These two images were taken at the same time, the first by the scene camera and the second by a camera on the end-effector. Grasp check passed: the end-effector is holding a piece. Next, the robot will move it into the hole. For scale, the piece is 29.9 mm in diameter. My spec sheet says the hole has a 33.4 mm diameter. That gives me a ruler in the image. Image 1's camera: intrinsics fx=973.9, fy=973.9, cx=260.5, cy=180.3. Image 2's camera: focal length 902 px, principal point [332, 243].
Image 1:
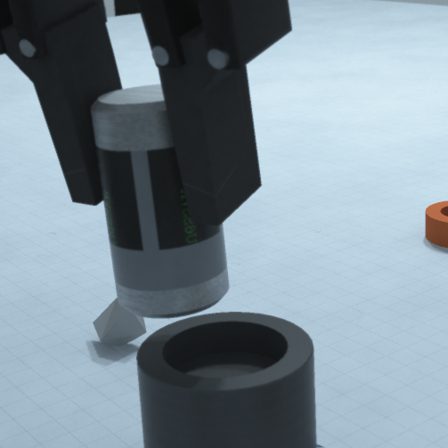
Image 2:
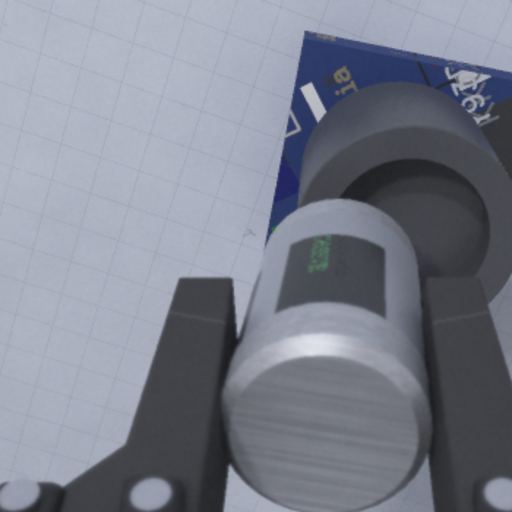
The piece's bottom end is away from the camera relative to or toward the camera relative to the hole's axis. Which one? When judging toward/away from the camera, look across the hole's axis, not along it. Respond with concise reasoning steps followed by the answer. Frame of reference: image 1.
Image 1: leading end at [174, 298], hole at [225, 347]
Image 2: leading end at [339, 268], hole at [409, 236]
Let g be the gap along the axis, d the offset away from image 1's camera, and s the offset to the right in image 1
s ≈ -12.6 mm
In image 1 it looks 13.8 mm out along the axis: 0.9 g + 0.44 d + 0.01 s = 13.8
In image 2 it looks 3.1 mm out along the axis: 0.38 g - 0.85 d - 0.37 s = 3.1
Solving: g = 12.0 mm, d = 7.2 mm
So: Away
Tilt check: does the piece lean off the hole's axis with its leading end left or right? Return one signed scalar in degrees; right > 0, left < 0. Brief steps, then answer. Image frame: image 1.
Leading end at [174, 298]
50 mm back along its center line: [152, 115]
If it were straight, that would be at [161, 115]
The difference has a component of 9.3 px left
At about 3.97 px/mm, that's 9.3 / 3.97 = 2.3 mm
Its tail end leans asin(2.3 / 50) = 3° that way, so its leading end points right
So: 3
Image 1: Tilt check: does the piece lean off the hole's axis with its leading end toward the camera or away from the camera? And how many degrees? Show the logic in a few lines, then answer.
If it were straight, the piece would be seen about 67° from end-on
It's seen about 68° from end-on
Its tail end leans 68 - 67 = 1° away from the camera, so its leading end points toward the camera
So: Toward, 1°
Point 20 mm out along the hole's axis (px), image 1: [221, 277]
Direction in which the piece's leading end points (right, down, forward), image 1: [0.09, 0.96, 0.27]
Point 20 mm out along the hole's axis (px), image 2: [417, 276]
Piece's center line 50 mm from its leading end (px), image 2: [325, 413]
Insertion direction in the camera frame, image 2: [0.00, -0.38, 0.92]
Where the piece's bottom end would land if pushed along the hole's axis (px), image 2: [339, 244]
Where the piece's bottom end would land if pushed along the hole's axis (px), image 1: [177, 339]
